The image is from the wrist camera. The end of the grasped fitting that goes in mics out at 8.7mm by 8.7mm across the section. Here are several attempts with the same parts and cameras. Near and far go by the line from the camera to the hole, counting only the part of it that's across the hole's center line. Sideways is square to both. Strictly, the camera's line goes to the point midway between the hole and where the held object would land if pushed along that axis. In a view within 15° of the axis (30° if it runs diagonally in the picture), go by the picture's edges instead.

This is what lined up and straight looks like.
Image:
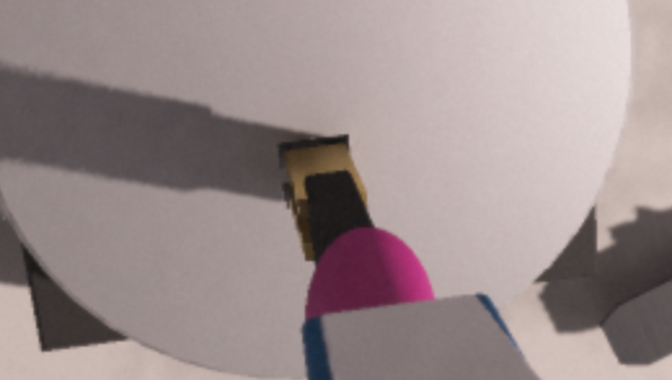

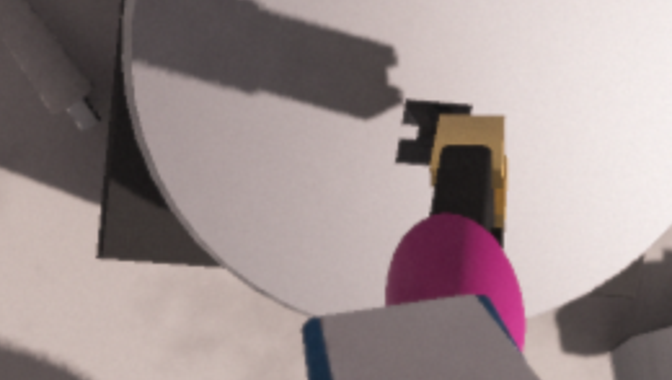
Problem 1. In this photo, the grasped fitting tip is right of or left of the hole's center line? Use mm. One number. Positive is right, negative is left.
2.9
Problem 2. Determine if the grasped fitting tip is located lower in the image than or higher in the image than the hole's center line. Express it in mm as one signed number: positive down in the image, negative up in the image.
-2.5
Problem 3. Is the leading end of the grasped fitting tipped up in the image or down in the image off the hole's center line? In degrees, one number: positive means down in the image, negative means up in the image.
-4.8

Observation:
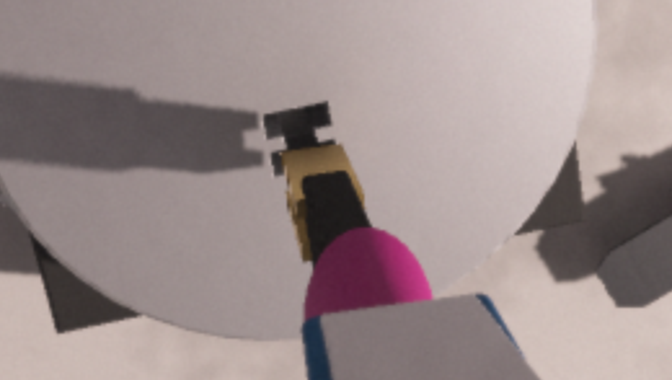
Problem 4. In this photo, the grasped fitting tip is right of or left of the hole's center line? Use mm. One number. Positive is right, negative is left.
0.1
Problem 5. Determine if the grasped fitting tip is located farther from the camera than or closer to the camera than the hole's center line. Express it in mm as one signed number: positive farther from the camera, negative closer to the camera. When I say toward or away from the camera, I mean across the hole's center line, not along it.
2.1
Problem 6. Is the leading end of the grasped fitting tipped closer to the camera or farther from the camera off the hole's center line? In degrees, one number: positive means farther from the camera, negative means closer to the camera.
0.0

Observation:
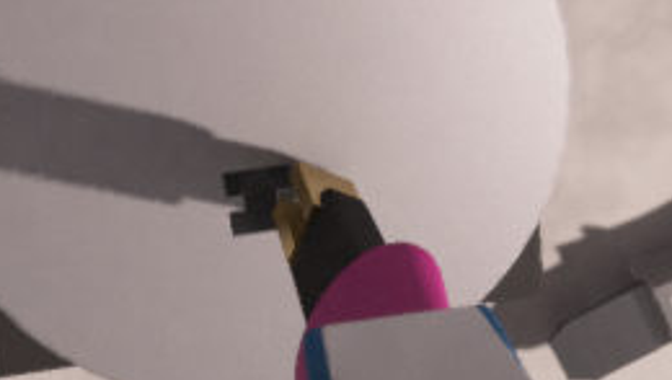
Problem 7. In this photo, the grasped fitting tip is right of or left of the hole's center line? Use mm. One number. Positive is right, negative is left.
7.1
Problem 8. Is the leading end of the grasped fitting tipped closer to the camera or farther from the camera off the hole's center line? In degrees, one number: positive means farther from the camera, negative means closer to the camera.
2.5

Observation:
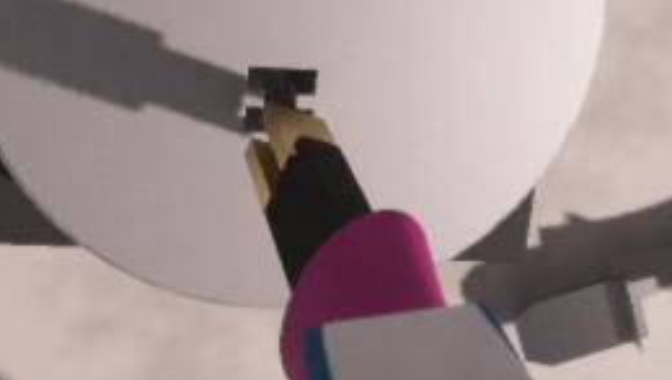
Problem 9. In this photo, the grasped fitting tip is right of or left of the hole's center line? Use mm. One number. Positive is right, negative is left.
-1.0
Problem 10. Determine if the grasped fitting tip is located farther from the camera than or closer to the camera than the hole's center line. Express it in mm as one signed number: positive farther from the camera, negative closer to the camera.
2.7
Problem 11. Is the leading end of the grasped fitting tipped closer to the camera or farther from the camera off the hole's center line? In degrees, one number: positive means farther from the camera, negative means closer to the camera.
-5.7

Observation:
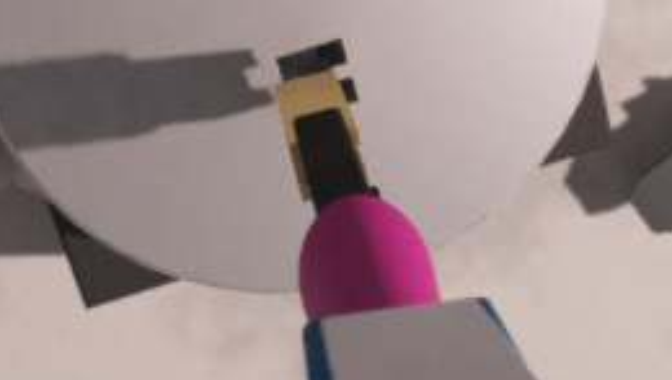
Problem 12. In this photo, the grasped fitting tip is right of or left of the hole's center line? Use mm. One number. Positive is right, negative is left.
-2.5
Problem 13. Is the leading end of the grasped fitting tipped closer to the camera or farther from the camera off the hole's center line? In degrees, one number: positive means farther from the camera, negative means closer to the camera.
-8.0
